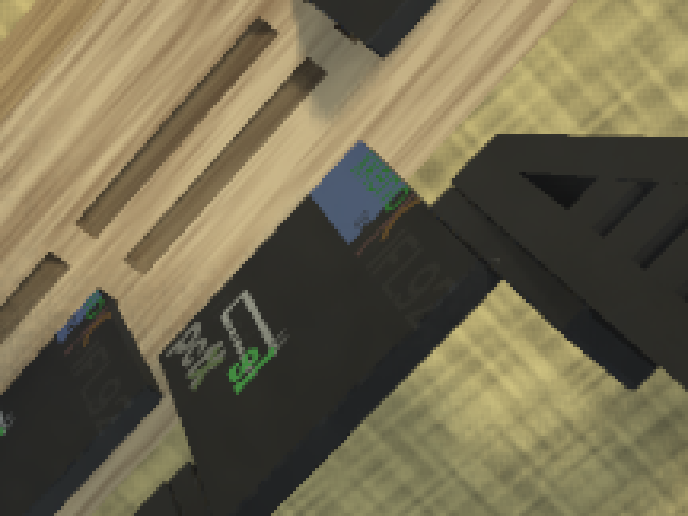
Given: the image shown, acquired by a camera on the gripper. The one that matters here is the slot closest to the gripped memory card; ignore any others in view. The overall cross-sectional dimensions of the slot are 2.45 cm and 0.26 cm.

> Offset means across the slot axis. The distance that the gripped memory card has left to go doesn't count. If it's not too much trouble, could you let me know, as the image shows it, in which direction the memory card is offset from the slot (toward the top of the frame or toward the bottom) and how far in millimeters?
Toward the bottom of the frame, 2 mm
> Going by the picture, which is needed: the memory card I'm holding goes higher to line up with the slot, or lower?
higher
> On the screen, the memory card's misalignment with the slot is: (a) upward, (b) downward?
(b) downward
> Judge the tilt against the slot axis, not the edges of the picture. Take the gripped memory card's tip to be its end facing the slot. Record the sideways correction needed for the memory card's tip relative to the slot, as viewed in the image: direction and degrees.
Left, 7°
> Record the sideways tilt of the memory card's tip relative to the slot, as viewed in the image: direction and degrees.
Right, 7°
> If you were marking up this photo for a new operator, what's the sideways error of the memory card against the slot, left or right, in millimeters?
Left, 1 mm
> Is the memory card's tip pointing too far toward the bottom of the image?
Yes
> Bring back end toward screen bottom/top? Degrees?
Toward screen bottom, 5°
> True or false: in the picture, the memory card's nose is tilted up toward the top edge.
False
